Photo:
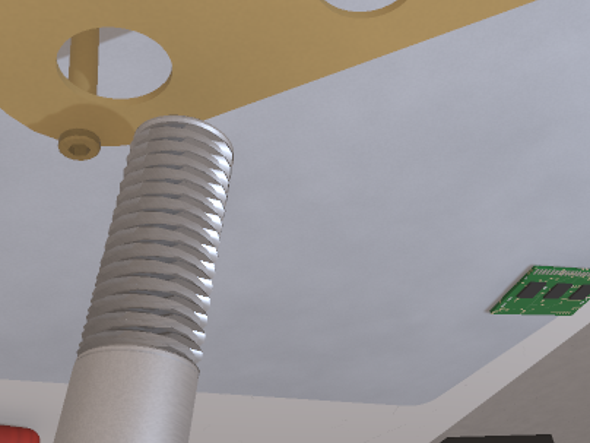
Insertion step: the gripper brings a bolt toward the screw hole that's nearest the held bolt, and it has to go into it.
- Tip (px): (184, 144)
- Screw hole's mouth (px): (115, 68)
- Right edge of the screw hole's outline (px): (172, 70)
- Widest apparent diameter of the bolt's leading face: 95 px
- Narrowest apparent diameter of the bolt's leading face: 55 px
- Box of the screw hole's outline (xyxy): [55, 27, 172, 105]
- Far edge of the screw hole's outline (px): (118, 105)
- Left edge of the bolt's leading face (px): (137, 137)
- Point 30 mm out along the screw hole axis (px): (112, 221)
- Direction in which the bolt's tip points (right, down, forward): [-0.02, -0.82, 0.58]
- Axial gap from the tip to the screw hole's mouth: 12.6 mm
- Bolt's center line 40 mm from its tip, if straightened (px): (196, 378)
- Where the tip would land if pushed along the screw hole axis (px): (182, 88)

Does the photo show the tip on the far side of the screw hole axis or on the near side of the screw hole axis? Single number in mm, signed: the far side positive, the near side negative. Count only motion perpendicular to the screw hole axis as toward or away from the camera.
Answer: 4.0

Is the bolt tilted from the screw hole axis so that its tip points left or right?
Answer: Right

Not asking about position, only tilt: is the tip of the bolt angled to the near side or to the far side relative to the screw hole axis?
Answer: Near side

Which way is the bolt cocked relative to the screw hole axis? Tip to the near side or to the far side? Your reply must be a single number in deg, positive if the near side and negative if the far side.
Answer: 3
